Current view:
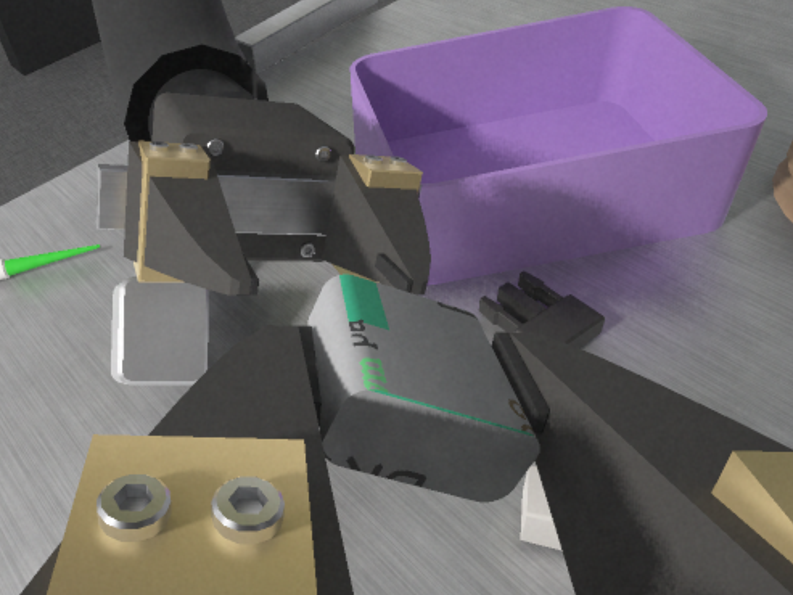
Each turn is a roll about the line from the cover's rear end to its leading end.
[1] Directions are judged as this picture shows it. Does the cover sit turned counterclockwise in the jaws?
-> no

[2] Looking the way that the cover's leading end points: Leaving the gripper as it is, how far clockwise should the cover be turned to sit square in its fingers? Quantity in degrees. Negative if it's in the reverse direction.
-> -17
